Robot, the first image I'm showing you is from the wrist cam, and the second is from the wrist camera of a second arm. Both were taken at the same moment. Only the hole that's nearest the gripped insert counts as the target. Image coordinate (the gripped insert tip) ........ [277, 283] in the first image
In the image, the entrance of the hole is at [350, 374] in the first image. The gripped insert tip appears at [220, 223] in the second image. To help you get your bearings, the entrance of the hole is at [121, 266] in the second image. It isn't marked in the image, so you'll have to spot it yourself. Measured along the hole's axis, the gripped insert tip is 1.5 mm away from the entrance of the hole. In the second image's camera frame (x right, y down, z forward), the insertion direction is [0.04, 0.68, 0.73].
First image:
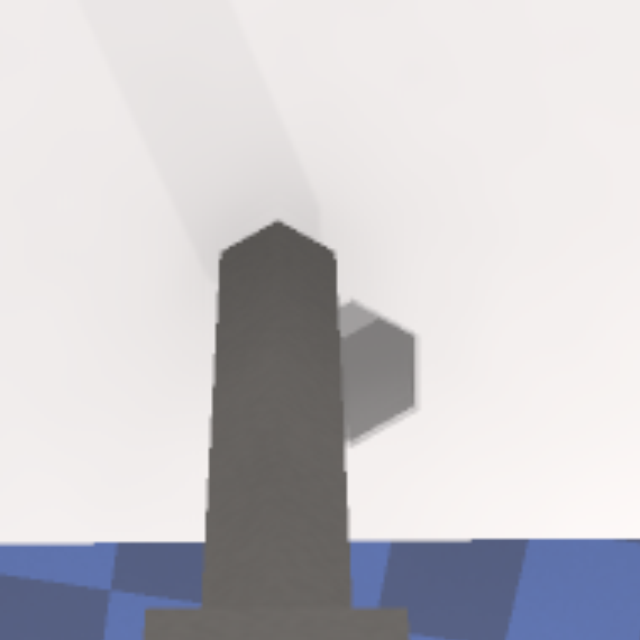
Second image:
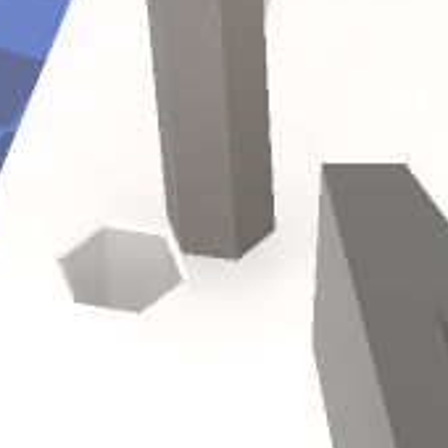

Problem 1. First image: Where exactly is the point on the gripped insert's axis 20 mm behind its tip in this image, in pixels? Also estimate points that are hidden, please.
[277, 407]

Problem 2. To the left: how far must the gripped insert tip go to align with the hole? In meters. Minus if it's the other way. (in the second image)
0.0079

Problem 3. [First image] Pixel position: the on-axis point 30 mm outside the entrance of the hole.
[363, 551]

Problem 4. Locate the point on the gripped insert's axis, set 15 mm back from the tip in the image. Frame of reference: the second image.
[210, 80]

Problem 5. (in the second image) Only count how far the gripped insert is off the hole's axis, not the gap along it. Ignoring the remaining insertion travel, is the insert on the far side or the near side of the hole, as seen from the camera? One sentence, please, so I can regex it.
It is on the far side.

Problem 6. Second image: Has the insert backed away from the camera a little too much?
Yes

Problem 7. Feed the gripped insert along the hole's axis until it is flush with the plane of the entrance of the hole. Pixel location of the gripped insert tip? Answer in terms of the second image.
[220, 236]

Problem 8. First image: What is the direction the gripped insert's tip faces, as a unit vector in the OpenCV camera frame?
[0.00, -0.55, 0.84]

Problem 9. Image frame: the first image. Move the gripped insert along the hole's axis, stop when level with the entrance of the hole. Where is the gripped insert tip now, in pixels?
[277, 276]

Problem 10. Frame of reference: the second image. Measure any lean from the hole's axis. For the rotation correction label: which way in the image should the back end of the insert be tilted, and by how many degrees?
Right, 3°
